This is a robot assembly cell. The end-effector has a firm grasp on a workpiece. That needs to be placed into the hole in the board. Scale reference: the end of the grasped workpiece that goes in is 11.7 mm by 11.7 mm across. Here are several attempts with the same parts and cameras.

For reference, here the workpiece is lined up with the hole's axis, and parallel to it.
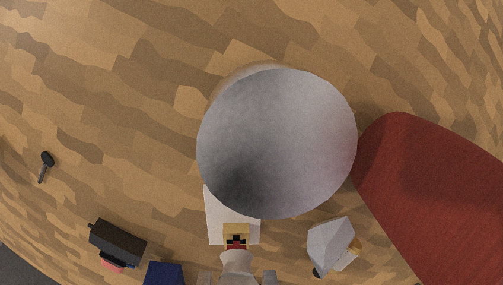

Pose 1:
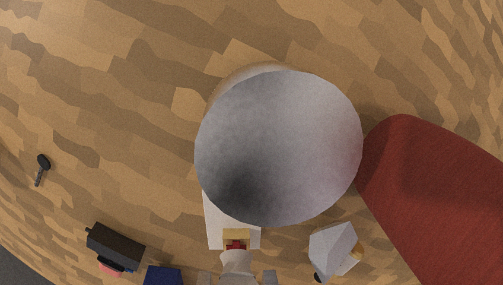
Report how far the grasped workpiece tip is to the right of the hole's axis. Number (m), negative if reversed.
-0.0001

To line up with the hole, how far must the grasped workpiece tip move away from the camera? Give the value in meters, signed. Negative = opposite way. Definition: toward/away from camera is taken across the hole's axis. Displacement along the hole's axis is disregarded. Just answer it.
0.0001

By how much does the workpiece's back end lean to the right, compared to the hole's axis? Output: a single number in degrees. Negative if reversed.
0.2

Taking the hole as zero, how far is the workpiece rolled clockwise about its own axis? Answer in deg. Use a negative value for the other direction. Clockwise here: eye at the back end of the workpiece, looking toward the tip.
0.0
